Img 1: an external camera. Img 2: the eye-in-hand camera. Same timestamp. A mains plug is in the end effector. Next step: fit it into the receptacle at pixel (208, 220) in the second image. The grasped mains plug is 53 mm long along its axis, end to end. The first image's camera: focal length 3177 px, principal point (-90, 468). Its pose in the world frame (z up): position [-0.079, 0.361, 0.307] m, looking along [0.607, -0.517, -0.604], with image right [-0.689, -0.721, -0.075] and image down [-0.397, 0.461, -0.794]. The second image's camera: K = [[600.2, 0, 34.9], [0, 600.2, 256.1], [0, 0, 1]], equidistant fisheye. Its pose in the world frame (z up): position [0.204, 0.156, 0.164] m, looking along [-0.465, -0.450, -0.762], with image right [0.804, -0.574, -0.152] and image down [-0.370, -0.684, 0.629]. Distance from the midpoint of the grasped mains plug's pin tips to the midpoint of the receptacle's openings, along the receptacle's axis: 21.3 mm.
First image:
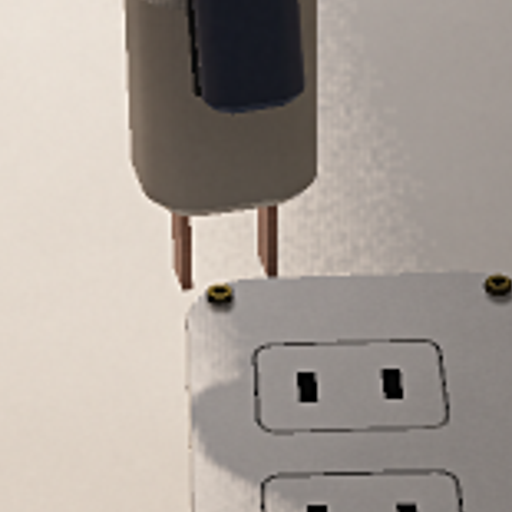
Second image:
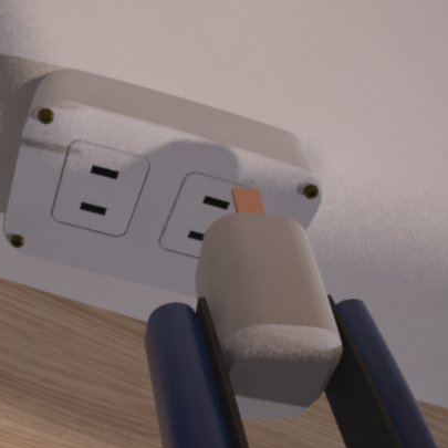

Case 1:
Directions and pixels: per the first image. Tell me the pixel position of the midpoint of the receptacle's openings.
(349, 385)

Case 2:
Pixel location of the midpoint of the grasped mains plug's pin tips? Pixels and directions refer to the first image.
(225, 274)

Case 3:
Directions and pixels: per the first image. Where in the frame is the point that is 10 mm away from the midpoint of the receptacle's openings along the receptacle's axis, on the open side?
(350, 330)

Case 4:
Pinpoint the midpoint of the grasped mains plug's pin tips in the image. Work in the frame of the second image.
(239, 211)

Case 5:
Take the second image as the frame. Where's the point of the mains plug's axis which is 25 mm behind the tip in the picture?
(254, 280)

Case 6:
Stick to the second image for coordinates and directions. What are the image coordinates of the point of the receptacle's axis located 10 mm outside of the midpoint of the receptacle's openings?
(211, 241)

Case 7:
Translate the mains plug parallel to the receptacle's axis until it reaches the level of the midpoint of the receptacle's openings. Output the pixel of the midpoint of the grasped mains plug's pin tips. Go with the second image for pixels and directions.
(229, 167)

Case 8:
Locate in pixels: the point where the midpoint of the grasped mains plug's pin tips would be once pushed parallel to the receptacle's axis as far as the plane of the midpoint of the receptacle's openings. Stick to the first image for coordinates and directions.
(227, 391)

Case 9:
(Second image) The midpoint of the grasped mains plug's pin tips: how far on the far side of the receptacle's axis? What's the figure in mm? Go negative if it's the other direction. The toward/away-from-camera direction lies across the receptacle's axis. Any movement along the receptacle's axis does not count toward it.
-16.3

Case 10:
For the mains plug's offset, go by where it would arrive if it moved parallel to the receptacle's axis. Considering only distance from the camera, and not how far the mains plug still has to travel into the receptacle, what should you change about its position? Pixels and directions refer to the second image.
Move it farther from the camera

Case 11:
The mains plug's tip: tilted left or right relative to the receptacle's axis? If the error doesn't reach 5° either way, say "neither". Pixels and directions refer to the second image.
neither

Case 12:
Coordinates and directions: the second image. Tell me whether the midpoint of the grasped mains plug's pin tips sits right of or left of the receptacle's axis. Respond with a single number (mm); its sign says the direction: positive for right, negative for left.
8.5

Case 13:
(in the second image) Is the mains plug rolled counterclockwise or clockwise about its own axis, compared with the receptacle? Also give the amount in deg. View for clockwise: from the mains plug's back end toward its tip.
11° counterclockwise

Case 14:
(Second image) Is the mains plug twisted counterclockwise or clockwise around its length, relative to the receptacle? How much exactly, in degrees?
11° counterclockwise
